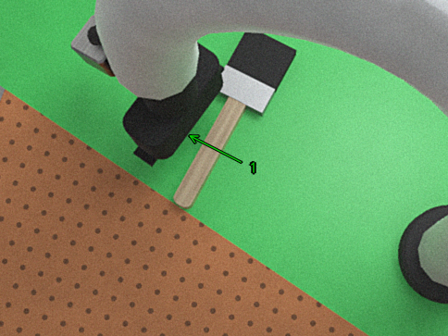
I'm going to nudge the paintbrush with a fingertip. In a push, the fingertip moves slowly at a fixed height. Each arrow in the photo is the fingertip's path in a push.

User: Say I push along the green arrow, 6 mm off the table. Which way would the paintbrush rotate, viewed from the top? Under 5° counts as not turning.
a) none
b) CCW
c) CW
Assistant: c
